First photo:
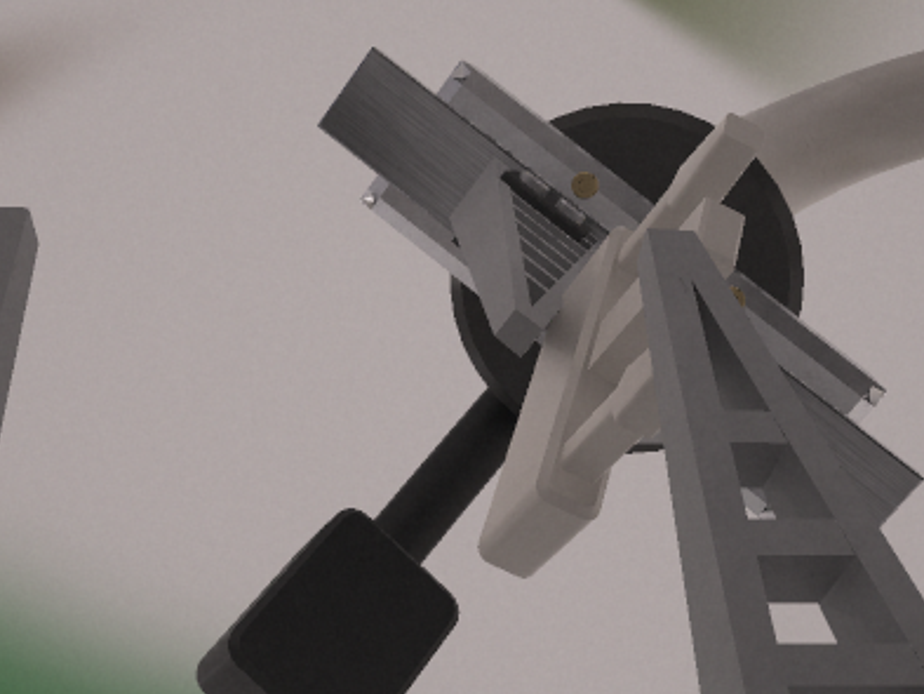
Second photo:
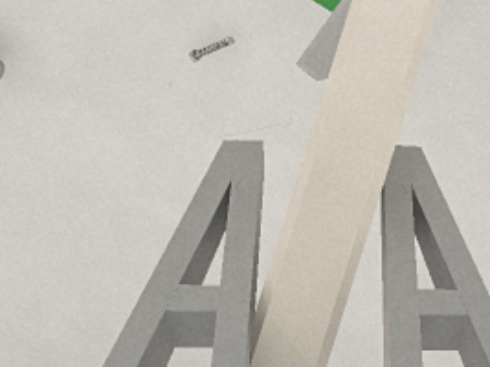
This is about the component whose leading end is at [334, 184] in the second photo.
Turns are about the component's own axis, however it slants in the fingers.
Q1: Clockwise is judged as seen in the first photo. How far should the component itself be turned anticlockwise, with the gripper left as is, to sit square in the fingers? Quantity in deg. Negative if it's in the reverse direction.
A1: -16

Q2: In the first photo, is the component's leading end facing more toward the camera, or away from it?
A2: toward

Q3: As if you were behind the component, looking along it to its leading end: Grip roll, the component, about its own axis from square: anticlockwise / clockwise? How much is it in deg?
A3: clockwise, 16°

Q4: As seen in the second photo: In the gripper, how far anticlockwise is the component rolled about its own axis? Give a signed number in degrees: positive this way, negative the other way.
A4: -16
